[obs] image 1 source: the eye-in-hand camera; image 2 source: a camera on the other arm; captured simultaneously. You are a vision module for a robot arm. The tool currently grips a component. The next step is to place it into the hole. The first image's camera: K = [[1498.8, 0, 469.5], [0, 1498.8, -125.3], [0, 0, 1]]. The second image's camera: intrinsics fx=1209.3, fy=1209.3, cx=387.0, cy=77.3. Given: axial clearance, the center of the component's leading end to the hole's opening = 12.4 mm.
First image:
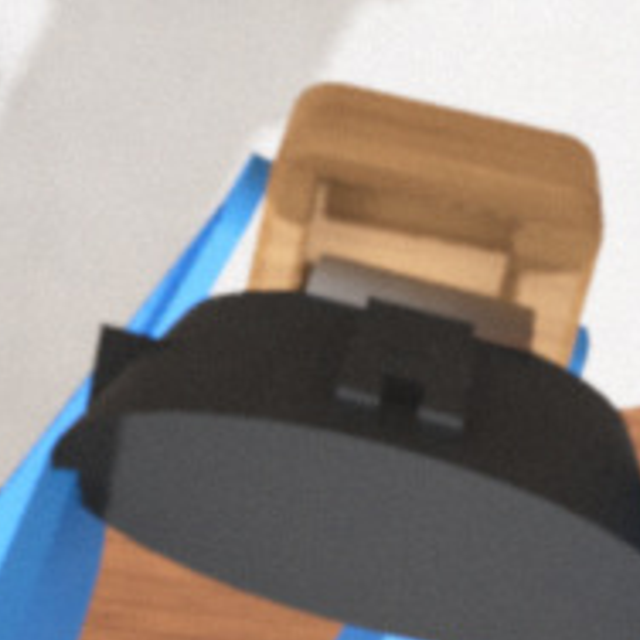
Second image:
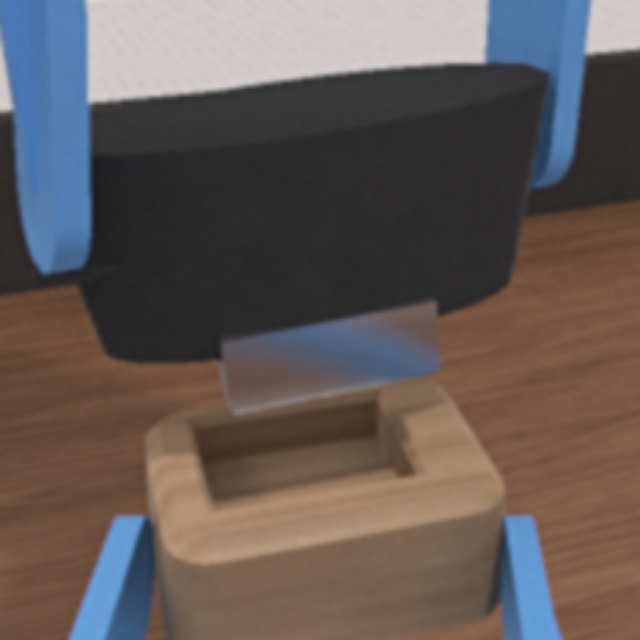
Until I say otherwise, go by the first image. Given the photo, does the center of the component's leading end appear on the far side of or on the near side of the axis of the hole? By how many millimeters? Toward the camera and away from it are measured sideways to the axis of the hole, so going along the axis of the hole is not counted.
2 mm to the far side
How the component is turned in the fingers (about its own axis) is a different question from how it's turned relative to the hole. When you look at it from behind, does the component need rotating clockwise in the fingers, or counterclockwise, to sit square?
counterclockwise
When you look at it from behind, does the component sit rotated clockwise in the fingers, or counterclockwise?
clockwise
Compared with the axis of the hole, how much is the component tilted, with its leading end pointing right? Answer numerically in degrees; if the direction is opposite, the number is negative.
3
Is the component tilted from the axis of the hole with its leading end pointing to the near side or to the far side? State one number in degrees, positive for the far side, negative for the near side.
0
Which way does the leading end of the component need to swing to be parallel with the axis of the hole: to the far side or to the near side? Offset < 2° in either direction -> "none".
none
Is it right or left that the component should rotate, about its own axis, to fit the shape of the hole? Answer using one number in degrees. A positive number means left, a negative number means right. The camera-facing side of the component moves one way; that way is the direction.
0
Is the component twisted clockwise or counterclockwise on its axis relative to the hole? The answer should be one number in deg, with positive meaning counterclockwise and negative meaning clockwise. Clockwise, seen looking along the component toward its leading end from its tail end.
0
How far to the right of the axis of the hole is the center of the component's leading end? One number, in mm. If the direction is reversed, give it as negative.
2
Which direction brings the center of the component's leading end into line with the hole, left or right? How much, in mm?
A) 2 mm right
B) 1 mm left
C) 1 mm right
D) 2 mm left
D
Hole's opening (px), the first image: (405, 267)
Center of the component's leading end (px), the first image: (411, 344)
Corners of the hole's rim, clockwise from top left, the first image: (320, 179), (523, 225), (489, 353), (291, 309)
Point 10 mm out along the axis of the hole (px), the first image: (399, 314)
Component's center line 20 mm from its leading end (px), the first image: (384, 459)
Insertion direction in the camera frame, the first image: [0.03, -0.26, 0.96]
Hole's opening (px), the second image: (301, 446)
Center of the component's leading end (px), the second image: (319, 357)
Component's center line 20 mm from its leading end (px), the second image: (306, 198)
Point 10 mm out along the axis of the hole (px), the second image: (300, 371)
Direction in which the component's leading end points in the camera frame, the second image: [0.06, 0.95, 0.30]
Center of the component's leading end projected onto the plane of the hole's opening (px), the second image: (321, 451)
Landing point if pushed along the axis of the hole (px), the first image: (419, 283)
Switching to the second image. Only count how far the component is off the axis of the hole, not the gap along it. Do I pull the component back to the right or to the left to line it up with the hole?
left
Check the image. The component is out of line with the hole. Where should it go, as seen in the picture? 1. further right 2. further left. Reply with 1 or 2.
2
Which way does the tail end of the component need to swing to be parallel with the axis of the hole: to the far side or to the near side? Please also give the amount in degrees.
1° to the far side
